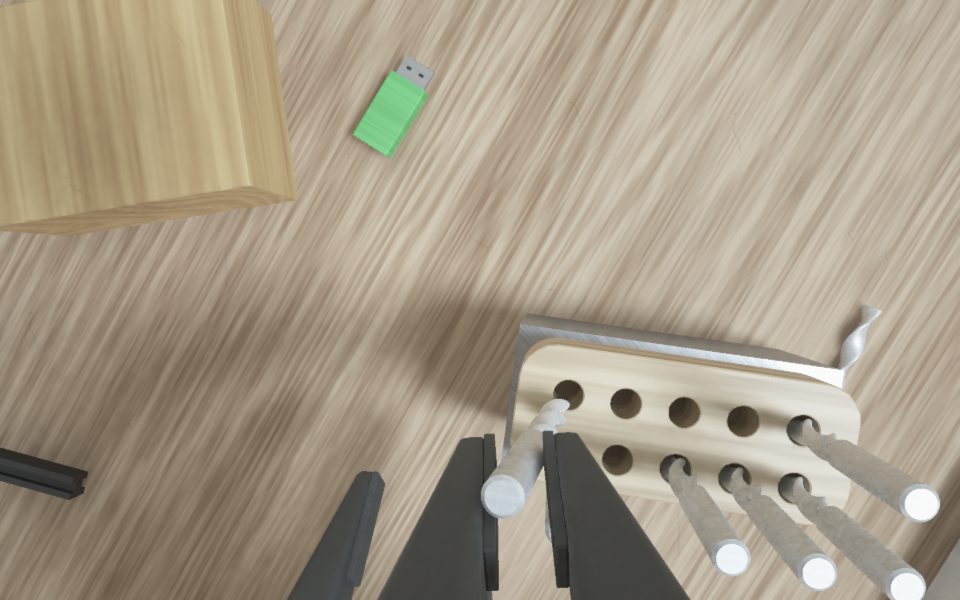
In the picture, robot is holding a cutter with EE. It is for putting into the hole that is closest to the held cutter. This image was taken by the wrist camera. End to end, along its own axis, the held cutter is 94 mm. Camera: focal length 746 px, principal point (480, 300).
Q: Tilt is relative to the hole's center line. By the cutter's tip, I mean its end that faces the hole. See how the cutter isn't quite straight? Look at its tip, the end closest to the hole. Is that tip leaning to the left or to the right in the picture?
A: Right
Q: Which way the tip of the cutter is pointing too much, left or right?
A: It points too much to the right.
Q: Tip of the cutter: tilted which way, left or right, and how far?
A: 6° to the right
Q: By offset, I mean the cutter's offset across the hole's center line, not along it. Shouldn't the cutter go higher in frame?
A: Yes
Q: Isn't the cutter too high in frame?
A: No
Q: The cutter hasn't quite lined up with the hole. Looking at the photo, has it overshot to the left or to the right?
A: It has overshot to the left.
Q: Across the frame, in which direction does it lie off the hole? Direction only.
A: left
